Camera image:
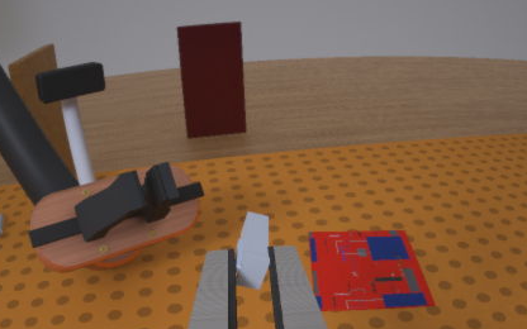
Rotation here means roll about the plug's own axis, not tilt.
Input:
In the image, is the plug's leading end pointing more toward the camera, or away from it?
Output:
Away

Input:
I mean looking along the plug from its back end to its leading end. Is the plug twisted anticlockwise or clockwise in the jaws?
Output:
Clockwise
